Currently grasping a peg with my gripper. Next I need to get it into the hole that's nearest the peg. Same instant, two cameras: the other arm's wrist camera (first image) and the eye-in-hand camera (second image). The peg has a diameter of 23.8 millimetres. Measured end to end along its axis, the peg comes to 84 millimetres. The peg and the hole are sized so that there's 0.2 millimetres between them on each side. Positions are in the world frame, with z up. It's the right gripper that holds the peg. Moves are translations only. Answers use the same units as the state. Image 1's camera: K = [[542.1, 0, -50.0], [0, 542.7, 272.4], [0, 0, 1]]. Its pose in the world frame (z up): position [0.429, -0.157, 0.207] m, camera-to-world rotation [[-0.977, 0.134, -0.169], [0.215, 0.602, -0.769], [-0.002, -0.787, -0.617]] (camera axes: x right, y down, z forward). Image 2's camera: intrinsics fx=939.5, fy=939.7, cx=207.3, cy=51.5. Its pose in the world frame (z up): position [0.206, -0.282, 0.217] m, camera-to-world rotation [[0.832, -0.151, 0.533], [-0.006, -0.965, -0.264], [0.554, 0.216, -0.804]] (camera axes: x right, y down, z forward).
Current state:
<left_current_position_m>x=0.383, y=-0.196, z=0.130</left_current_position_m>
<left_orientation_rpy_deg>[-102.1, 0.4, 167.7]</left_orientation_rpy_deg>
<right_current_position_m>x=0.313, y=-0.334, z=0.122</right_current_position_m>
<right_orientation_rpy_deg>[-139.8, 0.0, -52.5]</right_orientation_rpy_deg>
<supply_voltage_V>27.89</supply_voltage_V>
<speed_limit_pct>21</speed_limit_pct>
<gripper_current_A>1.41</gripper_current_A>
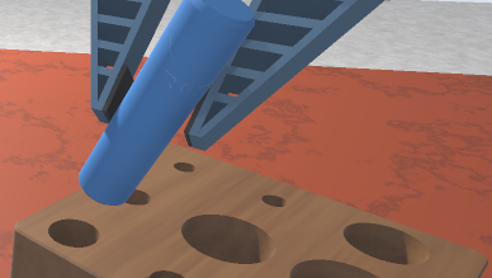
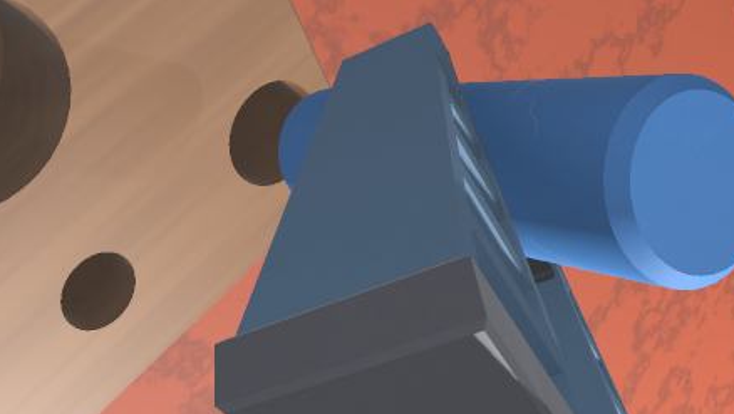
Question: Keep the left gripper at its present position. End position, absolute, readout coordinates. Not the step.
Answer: x=0.383, y=-0.196, z=0.130
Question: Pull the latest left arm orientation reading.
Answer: [-102.1, 0.4, 167.7]
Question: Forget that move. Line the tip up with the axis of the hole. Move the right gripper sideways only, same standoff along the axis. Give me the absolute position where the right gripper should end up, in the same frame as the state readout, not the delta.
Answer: x=0.320, y=-0.340, z=0.122
